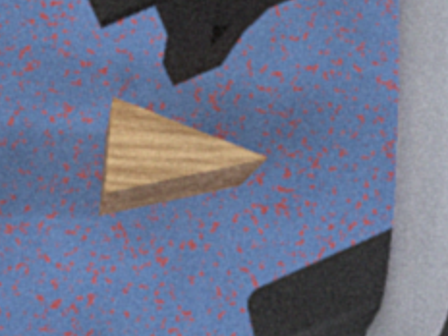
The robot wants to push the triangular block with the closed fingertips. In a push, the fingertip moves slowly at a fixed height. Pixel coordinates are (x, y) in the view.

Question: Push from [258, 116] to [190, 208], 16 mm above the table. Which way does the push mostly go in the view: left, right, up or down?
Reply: down

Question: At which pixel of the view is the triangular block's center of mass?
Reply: [154, 164]

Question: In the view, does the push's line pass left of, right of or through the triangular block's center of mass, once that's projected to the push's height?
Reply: Right of it

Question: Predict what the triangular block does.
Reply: It slides, and turns clockwise by about 60° (seen from above).
